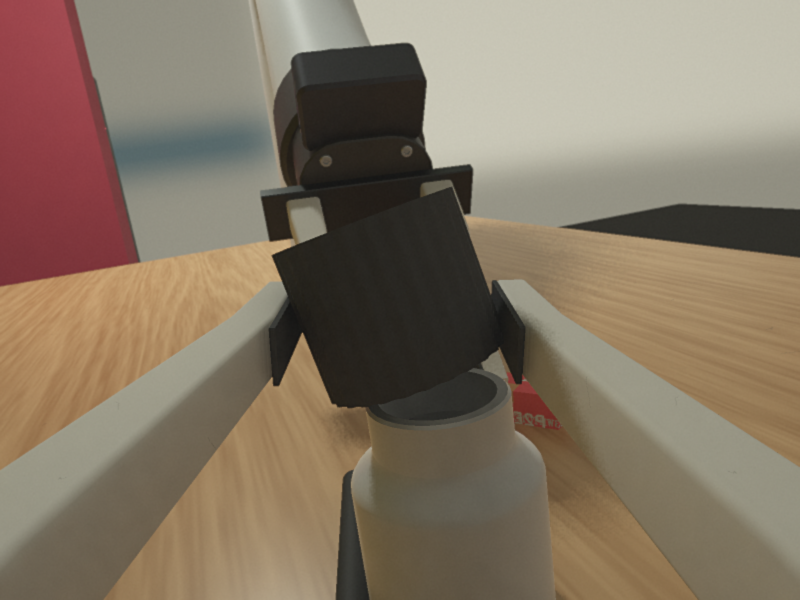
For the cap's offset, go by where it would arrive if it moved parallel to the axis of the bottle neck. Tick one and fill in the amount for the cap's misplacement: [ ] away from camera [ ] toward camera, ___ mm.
Away from camera, 2 mm

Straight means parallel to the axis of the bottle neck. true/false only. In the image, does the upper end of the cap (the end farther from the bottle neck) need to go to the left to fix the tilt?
false

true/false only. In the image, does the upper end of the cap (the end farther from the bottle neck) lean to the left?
true

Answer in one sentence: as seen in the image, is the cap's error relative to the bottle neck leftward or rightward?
Its error is leftward.

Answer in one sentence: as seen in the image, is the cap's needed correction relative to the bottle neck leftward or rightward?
Its needed correction is rightward.

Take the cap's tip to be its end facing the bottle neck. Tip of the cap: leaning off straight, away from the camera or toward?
Toward

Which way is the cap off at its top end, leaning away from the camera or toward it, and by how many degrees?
Away from the camera, 5.9°
